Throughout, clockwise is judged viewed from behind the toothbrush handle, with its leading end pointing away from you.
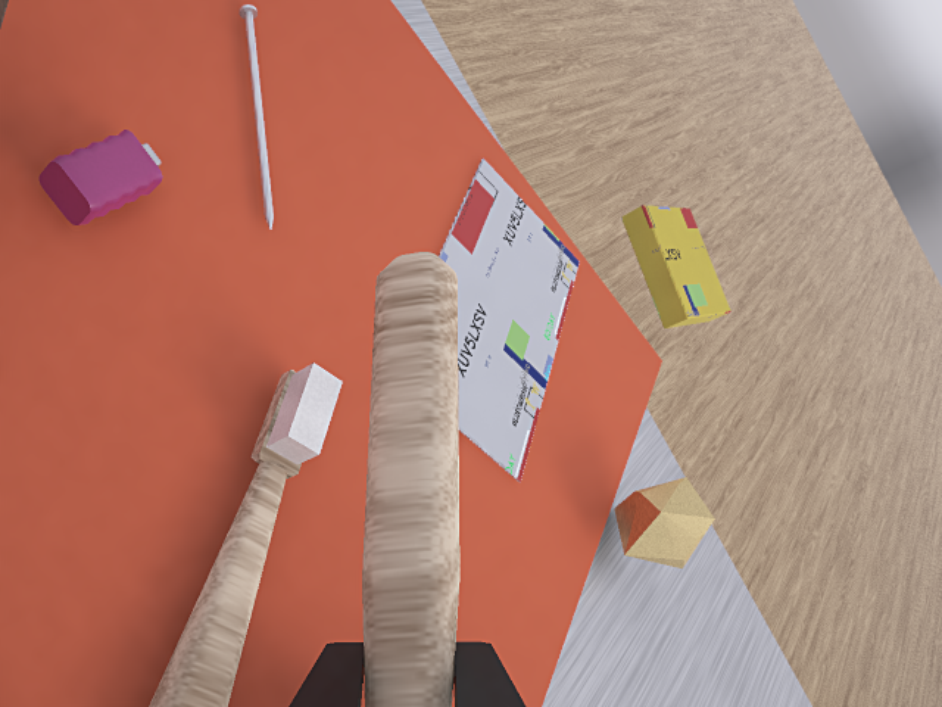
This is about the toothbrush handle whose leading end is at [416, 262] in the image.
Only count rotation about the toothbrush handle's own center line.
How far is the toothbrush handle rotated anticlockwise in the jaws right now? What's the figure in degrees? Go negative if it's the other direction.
19
